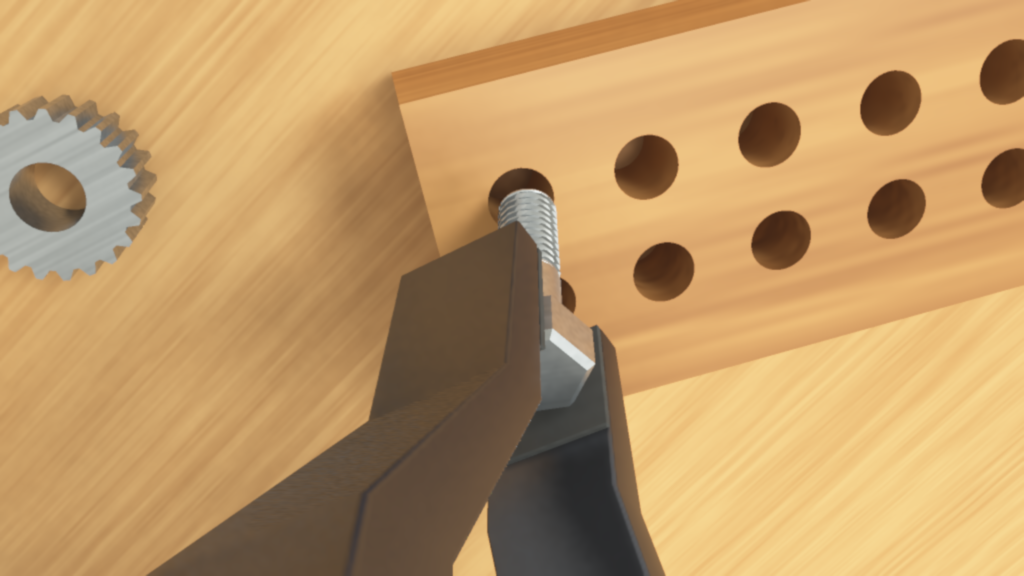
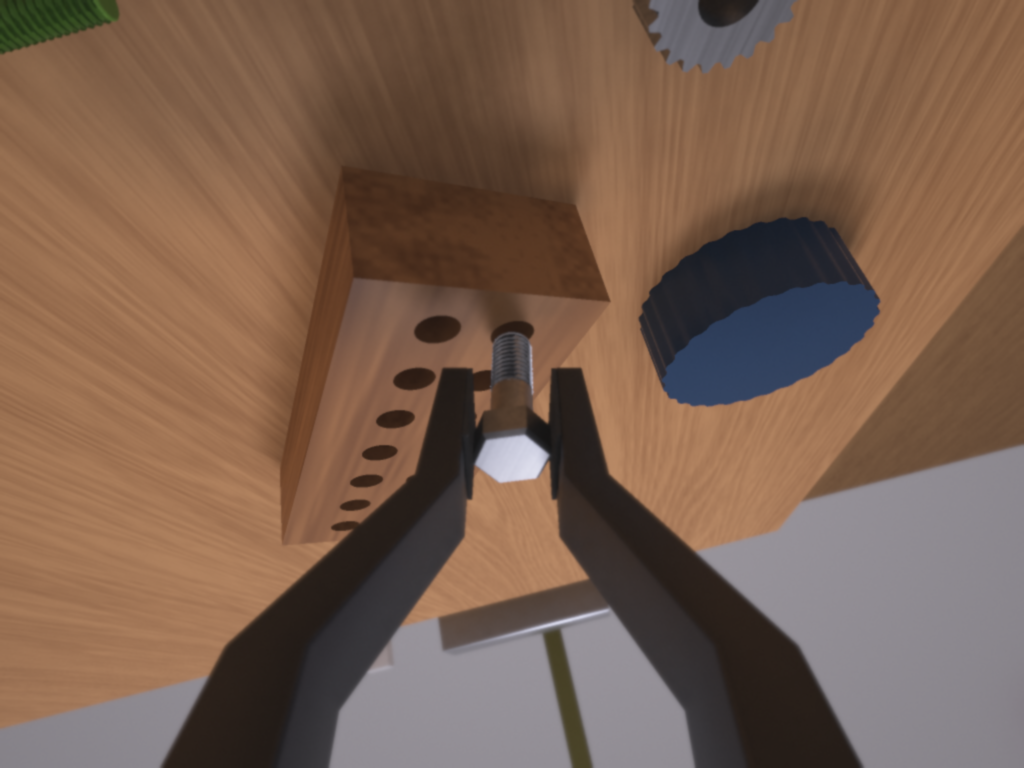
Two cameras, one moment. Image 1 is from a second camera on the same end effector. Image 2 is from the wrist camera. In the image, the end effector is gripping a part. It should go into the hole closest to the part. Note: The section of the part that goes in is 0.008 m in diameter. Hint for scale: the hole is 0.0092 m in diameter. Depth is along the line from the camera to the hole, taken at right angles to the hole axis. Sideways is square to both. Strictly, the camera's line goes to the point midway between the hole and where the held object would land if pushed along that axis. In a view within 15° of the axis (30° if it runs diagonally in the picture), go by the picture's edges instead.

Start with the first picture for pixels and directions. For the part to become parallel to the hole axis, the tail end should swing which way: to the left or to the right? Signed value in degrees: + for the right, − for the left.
17
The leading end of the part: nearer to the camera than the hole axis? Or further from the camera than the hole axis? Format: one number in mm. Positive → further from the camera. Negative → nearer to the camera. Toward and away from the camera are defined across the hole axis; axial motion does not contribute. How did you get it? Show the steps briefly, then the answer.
The first picture: tip at [527, 211], hole at [521, 200]
The second picture: tip at [511, 346], hole at [512, 334]
Let g be the gap along the axis, d the offset away from the first picture's camera, and s the offset to the right in the first picture
s ≈ 0.0 mm
In the first picture it looks 1.6 mm out along the axis: 0.32 g + 0.95 d = 1.6
In the second picture it looks 2.3 mm out along the axis: 0.83 g - 0.13 d + 0.54 s = 2.3
Solving: g = 2.9 mm, d = 0.7 mm
=> 0.7
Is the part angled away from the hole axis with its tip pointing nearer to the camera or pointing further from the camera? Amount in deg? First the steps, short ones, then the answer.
Tip at [527, 211]
10 mm back along its center line: [528, 259]
If it were straight, that would be at [541, 234]
The difference has a component of 16.6 px further from the camera
At about 7.42 px/mm, that's 16.6 / 7.42 = 2.2 mm
Its tail end leans asin(2.2 / 10) = 13° that way, so its tip points nearer to the camera
=> nearer, 13°
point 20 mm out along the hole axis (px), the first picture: [549, 248]
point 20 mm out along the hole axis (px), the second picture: [534, 420]
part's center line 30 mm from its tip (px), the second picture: [511, 458]
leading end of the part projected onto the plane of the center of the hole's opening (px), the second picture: [508, 334]
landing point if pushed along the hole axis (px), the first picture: [523, 205]
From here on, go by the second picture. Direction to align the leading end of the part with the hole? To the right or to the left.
right
